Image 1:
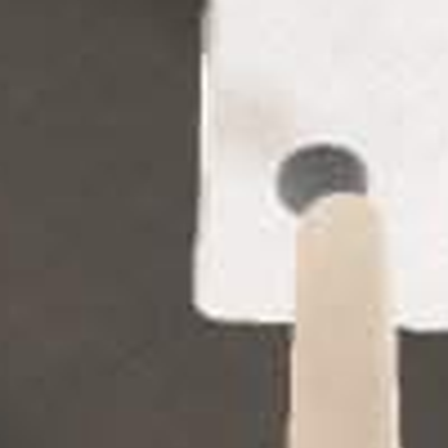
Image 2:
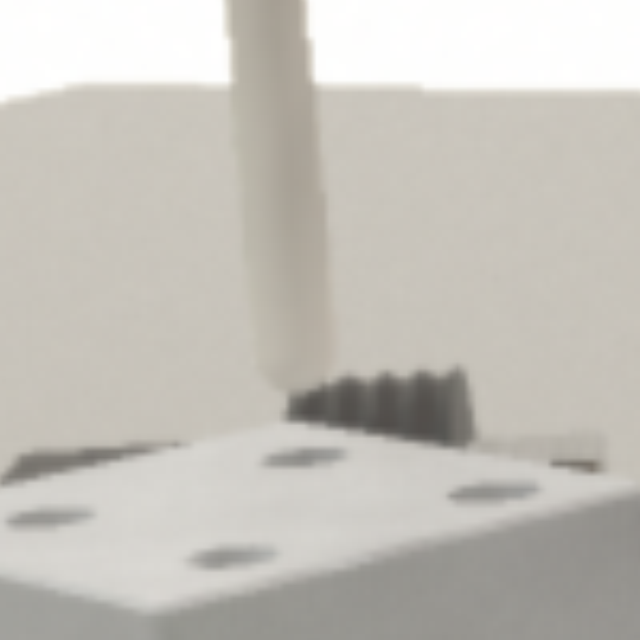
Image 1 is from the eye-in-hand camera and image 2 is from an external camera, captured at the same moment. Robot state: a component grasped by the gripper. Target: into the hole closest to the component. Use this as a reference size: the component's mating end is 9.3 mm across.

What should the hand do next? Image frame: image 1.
Swing the component's tail end 3° to the right and 2° toward the viewer, pivoting on its leading end. Shift the component 2 mm to the left and 2 mm away from the viewer. Then slide it straight in.
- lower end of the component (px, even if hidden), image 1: (343, 211)
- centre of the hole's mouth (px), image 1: (322, 183)
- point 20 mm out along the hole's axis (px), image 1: (331, 305)
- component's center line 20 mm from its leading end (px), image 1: (344, 349)
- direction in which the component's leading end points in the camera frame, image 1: [0.00, -0.48, 0.88]
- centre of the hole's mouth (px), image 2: (304, 457)
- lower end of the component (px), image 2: (298, 393)
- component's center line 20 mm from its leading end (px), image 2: (283, 209)
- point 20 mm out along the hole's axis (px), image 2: (287, 277)
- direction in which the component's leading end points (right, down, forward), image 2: [0.09, 0.98, 0.17]
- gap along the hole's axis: 8 mm
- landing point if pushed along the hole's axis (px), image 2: (304, 462)
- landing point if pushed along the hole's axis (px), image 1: (339, 166)
